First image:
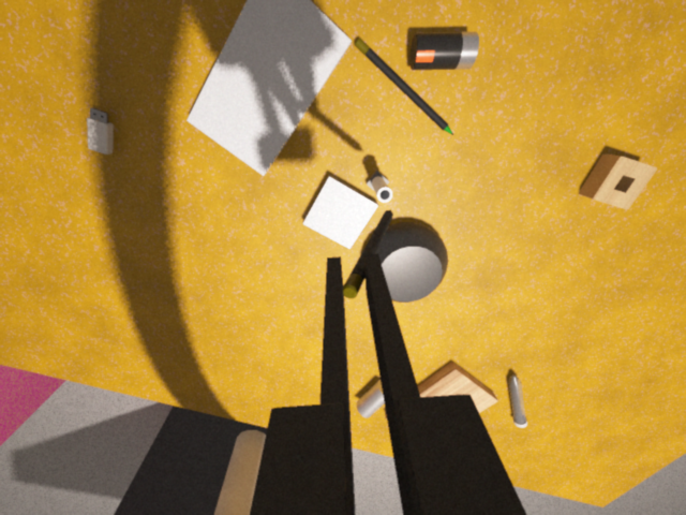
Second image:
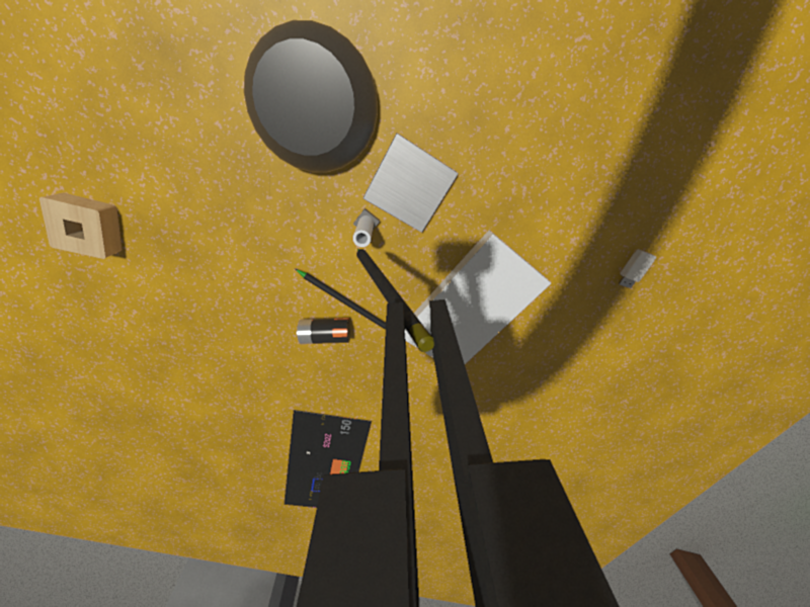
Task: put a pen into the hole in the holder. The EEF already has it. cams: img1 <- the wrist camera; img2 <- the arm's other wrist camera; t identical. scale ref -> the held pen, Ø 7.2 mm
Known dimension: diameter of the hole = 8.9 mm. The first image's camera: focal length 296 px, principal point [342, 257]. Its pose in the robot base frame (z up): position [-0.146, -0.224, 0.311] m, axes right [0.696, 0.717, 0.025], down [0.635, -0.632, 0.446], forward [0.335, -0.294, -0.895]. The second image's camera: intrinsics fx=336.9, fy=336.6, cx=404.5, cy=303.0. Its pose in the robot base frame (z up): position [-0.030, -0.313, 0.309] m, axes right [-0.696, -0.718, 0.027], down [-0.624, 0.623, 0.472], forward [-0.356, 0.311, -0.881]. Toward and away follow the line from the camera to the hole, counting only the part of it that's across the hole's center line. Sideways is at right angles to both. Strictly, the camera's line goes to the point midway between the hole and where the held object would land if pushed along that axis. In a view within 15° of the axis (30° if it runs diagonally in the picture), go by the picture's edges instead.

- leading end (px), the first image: [390, 210]
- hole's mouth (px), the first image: [384, 194]
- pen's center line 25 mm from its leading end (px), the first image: [385, 220]
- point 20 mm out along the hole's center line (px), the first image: [388, 201]
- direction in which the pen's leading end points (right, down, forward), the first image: [0.29, -0.43, 0.86]
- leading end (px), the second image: [357, 248]
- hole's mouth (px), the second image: [361, 238]
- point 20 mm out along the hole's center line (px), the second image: [359, 247]
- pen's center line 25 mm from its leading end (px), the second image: [366, 261]
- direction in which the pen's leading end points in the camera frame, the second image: [-0.34, -0.44, 0.83]
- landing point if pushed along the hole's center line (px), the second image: [362, 234]
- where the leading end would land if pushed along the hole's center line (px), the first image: [384, 198]

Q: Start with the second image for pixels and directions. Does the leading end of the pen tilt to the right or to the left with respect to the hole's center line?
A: left

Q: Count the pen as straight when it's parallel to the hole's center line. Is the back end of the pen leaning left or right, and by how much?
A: Right, 17°

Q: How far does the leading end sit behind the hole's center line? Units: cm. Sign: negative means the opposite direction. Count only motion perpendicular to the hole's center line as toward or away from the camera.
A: -0.33

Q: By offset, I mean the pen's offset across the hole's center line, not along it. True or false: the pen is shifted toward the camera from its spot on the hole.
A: True

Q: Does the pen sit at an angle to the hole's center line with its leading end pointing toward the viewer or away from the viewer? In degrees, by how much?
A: 6° away

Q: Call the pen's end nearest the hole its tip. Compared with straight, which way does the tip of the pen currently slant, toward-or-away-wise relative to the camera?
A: Away from the camera

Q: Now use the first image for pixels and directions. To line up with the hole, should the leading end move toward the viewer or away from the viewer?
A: toward

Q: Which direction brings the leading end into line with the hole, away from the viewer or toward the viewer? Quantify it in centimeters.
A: 0.26 cm toward
